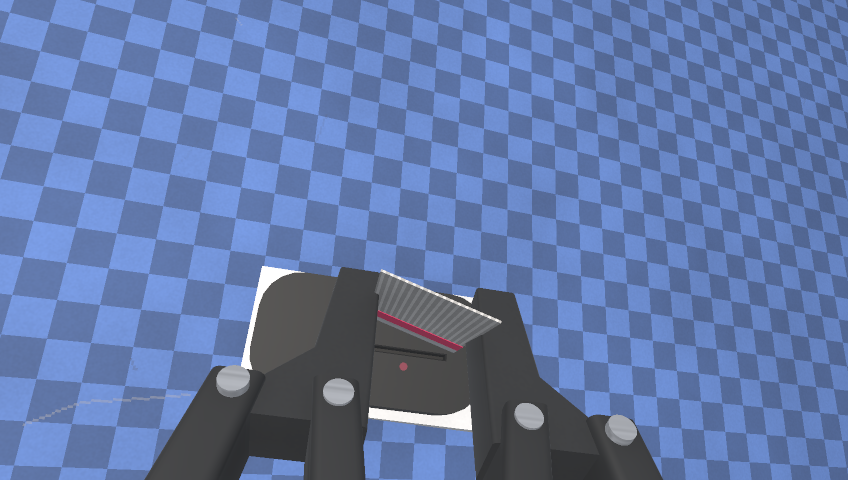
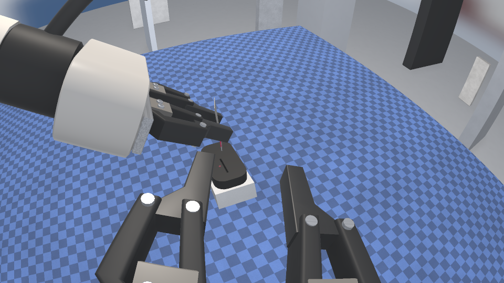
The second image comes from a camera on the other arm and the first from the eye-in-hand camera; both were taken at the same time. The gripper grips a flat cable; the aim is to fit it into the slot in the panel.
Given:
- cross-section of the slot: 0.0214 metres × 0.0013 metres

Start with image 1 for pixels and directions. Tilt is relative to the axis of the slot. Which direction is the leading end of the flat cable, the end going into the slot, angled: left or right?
right
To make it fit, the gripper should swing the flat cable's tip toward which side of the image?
Left
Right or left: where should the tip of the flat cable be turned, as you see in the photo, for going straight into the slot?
left
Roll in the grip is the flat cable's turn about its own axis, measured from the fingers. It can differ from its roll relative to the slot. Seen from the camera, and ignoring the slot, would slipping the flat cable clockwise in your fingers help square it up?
No
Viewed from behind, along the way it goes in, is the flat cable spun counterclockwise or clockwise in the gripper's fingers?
clockwise
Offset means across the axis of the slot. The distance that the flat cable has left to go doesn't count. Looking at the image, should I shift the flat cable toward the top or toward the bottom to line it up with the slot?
Shift it toward the bottom of the image.
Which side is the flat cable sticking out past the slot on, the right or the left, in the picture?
left
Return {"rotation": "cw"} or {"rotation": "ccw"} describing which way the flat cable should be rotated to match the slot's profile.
{"rotation": "ccw"}
